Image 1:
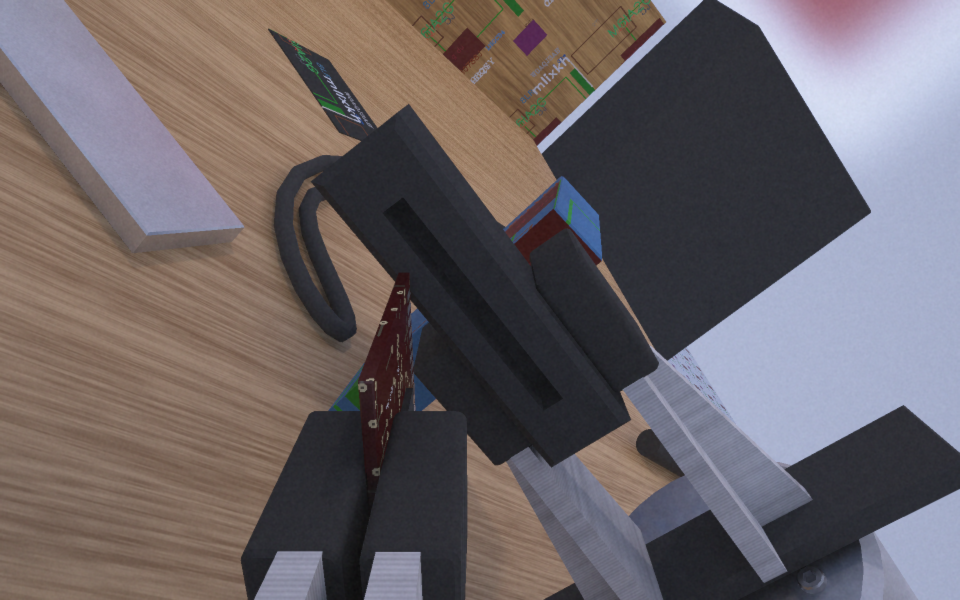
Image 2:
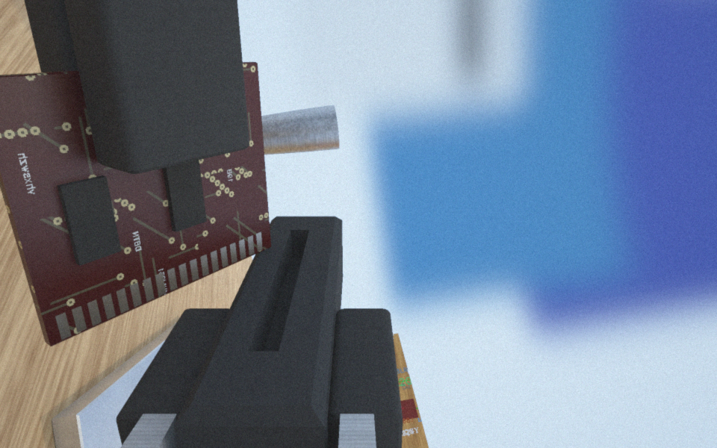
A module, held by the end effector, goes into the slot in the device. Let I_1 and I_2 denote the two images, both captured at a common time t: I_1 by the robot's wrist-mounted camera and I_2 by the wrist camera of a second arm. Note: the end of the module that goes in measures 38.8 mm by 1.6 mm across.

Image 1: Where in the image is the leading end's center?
(409, 386)
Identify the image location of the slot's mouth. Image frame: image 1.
(477, 311)
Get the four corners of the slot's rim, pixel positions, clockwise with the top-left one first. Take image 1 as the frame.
(382, 212), (403, 197), (563, 398), (543, 410)
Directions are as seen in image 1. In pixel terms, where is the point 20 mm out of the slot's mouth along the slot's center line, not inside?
(476, 373)
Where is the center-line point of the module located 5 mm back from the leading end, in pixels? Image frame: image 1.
(406, 402)
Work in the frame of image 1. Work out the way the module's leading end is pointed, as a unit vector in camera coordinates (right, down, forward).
[0.01, -0.37, 0.93]
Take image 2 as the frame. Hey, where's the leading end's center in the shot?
(179, 286)
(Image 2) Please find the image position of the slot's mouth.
(286, 276)
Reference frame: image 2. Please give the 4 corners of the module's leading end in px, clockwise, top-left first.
(46, 343), (265, 245), (271, 247), (51, 347)
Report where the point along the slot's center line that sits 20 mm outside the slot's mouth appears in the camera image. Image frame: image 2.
(278, 159)
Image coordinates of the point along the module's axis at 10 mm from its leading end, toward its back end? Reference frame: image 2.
(170, 229)
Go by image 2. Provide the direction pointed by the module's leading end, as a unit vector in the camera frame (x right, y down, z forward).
[0.00, 0.93, 0.37]
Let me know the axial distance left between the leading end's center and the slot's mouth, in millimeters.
0.2
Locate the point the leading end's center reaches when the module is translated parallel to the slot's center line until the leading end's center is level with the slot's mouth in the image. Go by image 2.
(179, 287)
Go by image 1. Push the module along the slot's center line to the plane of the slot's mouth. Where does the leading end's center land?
(409, 385)
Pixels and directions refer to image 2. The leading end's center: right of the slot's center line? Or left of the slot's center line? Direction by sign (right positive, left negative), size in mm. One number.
-17.0
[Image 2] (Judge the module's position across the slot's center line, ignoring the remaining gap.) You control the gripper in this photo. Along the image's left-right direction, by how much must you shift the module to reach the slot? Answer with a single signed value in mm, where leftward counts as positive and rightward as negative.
-17.0 mm
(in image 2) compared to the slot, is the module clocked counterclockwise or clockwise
clockwise
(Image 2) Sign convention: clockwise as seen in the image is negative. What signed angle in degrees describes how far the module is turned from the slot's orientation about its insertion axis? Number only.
-37
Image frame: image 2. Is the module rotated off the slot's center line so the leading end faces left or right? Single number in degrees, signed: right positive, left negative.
0
